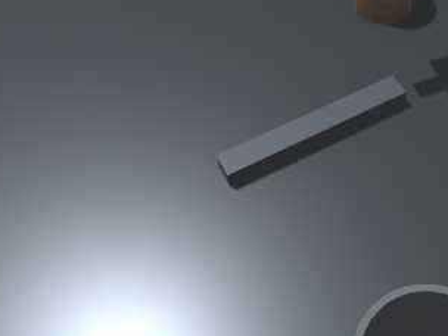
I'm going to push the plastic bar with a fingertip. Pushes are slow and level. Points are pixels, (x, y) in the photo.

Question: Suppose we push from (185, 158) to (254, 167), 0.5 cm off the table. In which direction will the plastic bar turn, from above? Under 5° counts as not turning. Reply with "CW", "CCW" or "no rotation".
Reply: CCW

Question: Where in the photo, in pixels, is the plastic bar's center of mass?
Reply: (314, 128)

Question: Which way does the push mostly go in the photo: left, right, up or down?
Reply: right
